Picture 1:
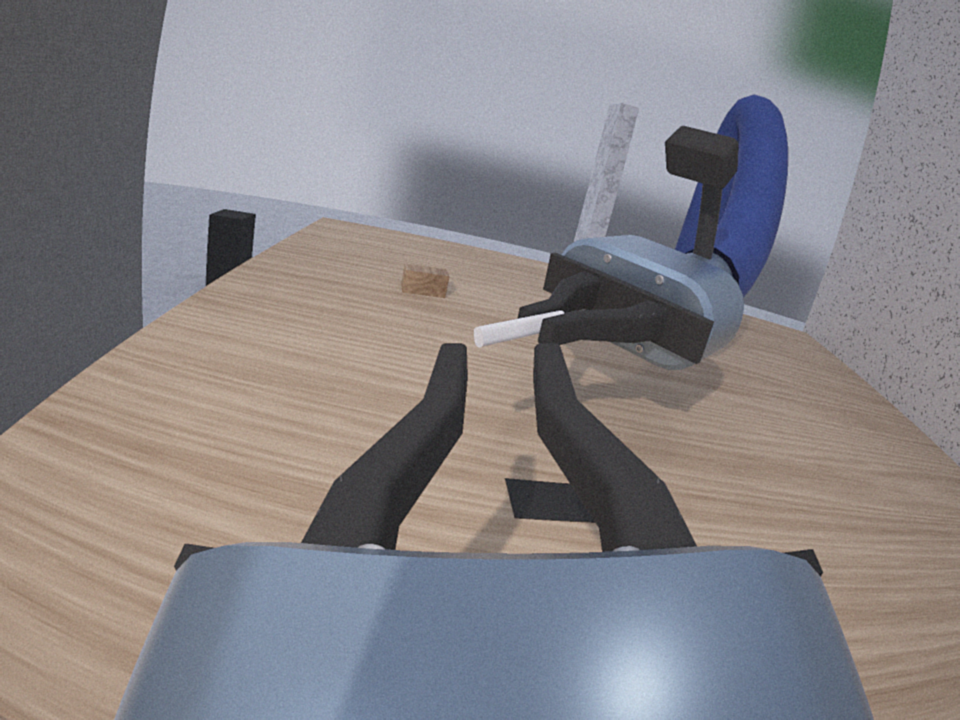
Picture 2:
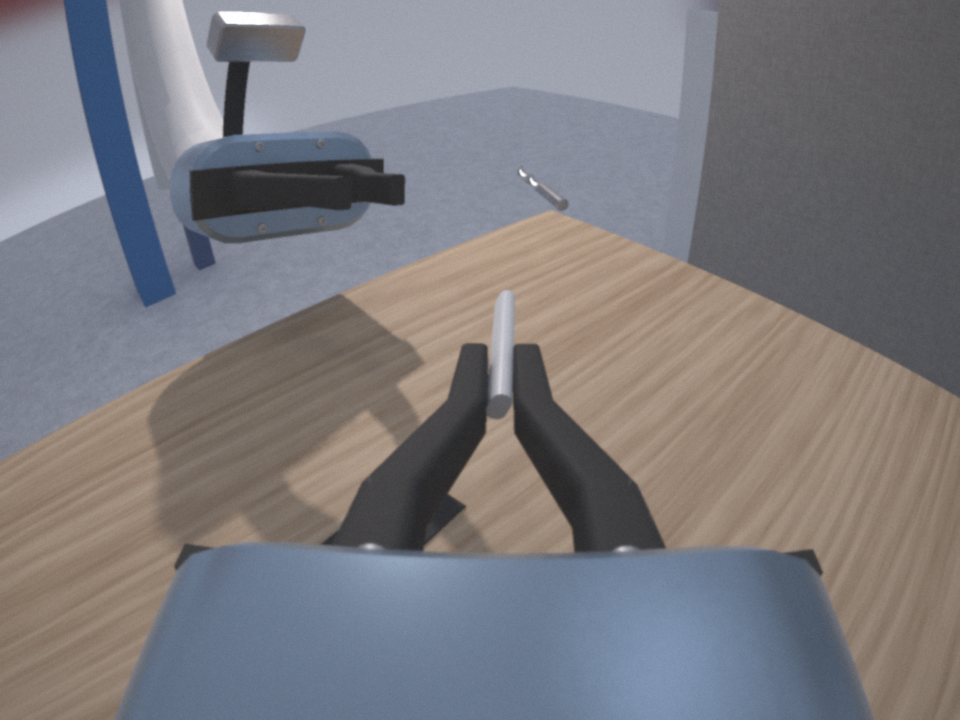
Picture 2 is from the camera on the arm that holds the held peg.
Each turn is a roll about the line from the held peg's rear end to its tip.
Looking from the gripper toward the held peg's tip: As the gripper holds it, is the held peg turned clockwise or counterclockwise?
Clockwise
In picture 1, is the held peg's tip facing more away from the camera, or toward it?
Toward
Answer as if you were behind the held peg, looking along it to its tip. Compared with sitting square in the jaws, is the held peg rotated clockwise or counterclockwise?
Clockwise
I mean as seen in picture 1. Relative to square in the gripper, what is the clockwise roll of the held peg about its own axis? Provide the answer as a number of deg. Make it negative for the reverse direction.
-24
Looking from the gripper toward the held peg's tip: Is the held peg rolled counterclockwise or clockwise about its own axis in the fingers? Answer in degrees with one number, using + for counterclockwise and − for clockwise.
-24
